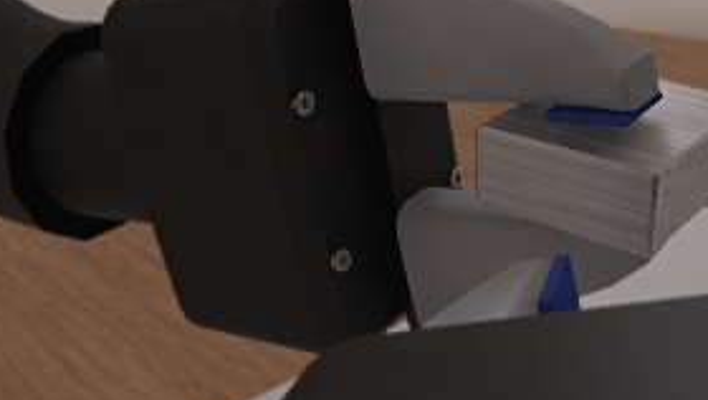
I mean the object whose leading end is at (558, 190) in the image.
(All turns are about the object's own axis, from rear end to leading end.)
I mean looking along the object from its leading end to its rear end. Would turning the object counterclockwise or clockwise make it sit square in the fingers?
counterclockwise

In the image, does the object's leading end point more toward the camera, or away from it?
toward

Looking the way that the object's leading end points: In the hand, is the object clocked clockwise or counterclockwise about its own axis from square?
counterclockwise
